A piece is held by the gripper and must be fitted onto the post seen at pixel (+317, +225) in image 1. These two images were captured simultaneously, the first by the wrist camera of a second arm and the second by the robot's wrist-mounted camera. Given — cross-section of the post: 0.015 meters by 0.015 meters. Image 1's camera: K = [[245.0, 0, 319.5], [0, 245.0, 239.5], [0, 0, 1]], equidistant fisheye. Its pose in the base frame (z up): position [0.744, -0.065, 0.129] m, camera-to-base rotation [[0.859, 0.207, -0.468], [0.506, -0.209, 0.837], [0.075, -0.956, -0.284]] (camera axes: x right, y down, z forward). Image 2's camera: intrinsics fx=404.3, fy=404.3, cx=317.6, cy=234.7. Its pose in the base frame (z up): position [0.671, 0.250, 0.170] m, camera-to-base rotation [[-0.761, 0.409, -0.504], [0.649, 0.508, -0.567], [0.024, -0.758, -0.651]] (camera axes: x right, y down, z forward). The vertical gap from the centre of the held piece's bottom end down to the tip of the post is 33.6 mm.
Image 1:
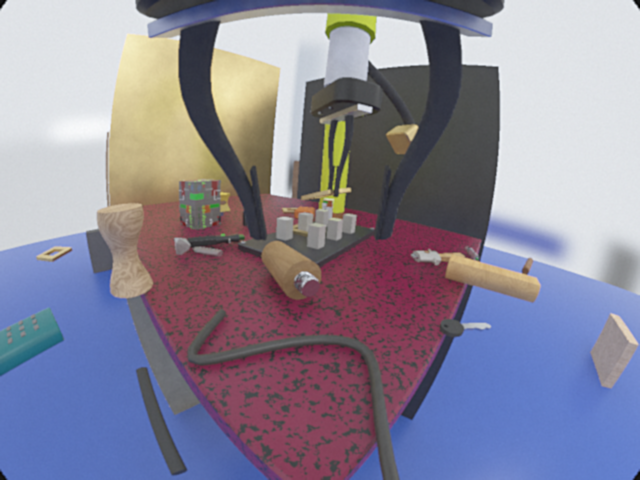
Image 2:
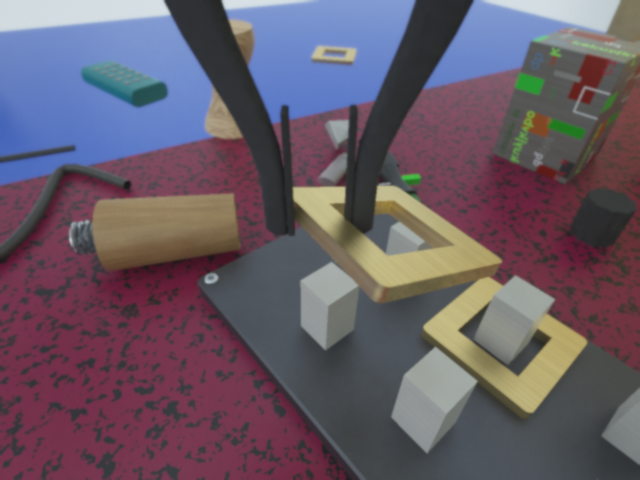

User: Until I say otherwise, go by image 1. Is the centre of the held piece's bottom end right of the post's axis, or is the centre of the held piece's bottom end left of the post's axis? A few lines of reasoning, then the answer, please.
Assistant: Leading end at (326, 195), post at (317, 225)
Gap along the axis ≈ 33.6 mm
Pushed straight on, it lands at (324, 222)
Its miss has a component of 7.0 px right
Scale that way ≈ 0.82 px/mm
Offset = 7.0 / 0.82 = 8.5 mm
Answer: right

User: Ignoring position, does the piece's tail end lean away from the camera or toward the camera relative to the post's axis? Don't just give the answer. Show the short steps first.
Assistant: If it were straight, the piece would be seen about 84° from end-on
It's seen about 93° from end-on
Its tail end leans 93 - 84 = 9° away from the camera, so its leading end points toward the camera
Answer: away

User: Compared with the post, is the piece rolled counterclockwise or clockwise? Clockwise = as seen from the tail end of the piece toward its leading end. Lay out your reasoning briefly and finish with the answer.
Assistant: Across its leading end, its midline runs from (313, 198) to (341, 192)
Matched to the post, that would run from (311, 198) to (342, 192)
So it's rolled about 9° clockwise
Answer: clockwise

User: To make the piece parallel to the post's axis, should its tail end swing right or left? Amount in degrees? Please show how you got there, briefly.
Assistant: Leading end at (326, 195)
10 mm back along its center line: (325, 187)
If it were straight, that would be at (327, 187)
The difference has a component of 2.1 px left
At about 0.82 px/mm, that's 2.1 / 0.82 = 2.6 mm
Its tail end leans asin(2.6 / 10) = 15° that way, so its leading end points right
Answer: right, 15 degrees

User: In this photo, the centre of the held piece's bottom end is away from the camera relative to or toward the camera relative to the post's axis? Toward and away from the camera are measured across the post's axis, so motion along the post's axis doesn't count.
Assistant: away

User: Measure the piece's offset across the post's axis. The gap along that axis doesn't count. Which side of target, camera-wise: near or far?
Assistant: Far.

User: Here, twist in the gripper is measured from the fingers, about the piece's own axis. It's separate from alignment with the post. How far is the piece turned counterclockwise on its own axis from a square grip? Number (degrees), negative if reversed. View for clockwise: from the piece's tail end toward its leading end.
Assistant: 33

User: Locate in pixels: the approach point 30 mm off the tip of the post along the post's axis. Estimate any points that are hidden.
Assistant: (319, 199)

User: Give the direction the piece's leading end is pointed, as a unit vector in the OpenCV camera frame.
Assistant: [0.18, 0.98, 0.13]

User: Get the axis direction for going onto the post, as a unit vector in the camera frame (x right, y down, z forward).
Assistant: [-0.08, 0.96, 0.28]

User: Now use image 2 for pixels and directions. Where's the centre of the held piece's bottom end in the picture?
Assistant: (385, 238)

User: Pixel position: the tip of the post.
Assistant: (330, 282)

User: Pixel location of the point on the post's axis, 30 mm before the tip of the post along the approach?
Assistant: (334, 216)

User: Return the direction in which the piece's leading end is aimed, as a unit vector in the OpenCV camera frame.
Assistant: [-0.25, 0.84, 0.48]

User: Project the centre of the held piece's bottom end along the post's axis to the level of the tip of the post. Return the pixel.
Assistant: (372, 314)
